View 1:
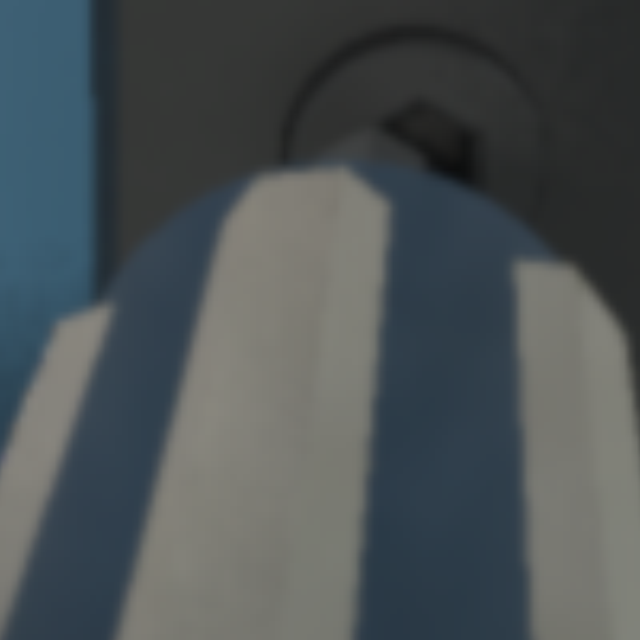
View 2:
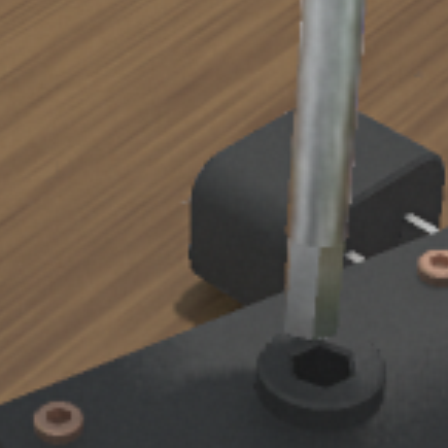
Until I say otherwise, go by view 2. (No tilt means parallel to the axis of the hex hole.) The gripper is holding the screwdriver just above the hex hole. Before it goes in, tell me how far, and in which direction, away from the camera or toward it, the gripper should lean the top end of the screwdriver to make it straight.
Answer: 9.7 degrees, toward the camera

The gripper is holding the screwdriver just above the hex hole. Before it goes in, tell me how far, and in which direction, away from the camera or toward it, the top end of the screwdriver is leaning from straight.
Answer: 9.7 degrees, away from the camera

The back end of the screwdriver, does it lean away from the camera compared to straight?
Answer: Yes

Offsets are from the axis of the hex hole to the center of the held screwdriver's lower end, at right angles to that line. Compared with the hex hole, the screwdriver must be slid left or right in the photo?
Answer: Right

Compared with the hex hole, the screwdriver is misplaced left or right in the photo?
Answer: Left

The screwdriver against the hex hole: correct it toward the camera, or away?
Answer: toward the camera

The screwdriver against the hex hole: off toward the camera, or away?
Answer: away
